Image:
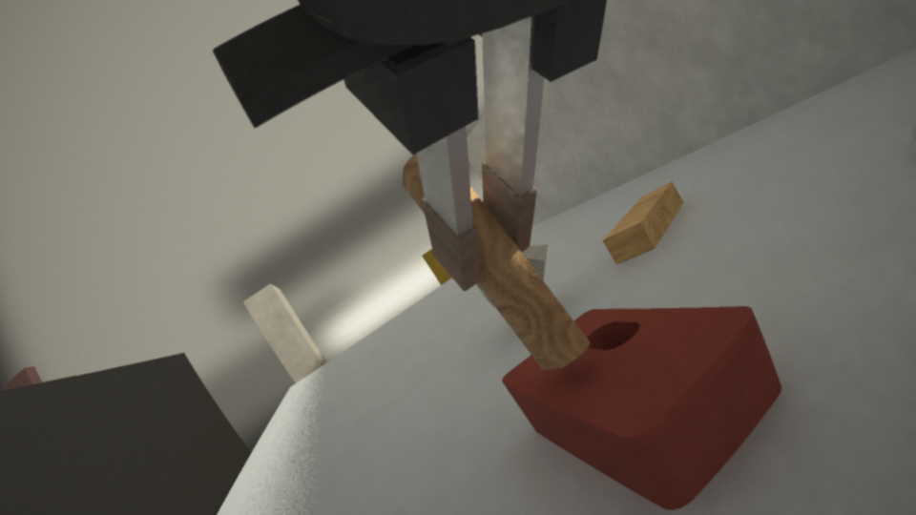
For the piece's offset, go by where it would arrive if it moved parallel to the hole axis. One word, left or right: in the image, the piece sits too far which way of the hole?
left

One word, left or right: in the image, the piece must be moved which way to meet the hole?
right

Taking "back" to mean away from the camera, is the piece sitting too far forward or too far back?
too far forward

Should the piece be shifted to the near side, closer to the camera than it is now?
No

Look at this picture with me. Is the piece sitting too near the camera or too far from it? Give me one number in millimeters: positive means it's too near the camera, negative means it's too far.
+15.8 mm

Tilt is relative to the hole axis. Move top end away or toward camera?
toward

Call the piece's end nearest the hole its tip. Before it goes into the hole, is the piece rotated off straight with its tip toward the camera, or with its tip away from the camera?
It's rotated with its tip toward the camera.

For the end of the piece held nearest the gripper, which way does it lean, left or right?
left

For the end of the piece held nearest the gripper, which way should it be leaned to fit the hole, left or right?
right

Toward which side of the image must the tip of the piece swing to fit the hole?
Left
